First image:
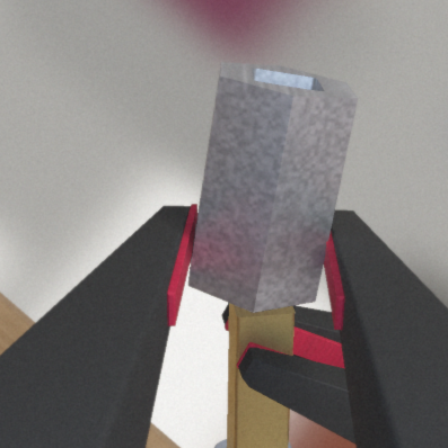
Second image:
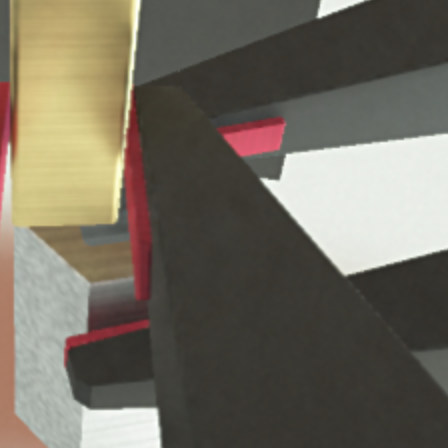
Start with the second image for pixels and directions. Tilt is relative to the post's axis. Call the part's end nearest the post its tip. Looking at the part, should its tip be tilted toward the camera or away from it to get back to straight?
toward
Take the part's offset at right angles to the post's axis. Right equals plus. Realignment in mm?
-8.0 mm
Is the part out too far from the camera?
Yes
